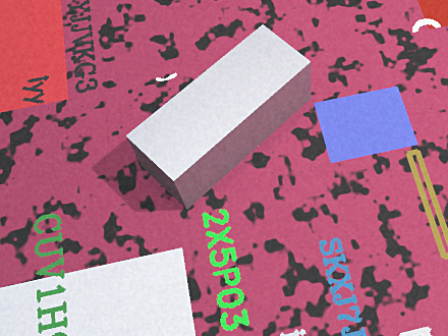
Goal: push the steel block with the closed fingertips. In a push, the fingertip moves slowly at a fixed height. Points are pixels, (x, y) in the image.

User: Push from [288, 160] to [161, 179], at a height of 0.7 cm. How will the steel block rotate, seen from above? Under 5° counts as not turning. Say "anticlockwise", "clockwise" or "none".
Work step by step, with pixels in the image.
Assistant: In the image, it goes mostly left.
The center of mass is at [225, 115]. Projected to the push's height, it's at [227, 123].
The push's line passes below the center of mass.
Pushing left, below the center of mass, turns it clockwise.
Answer: clockwise
